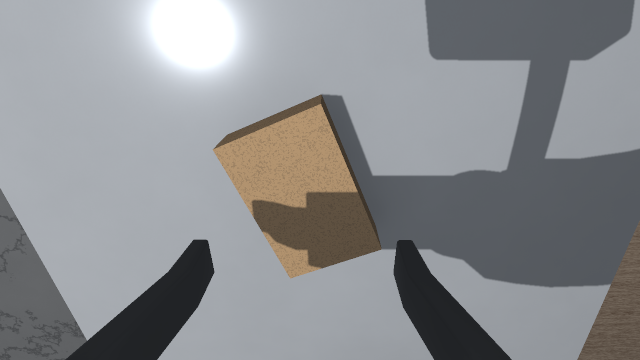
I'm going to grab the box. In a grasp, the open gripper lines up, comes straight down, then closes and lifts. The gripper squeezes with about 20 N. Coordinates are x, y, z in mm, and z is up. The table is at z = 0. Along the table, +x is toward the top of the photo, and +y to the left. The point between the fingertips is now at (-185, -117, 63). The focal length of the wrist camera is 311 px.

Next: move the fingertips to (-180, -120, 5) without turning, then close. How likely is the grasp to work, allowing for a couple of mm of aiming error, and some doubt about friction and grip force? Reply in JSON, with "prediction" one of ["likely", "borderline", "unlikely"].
{"prediction": "borderline"}
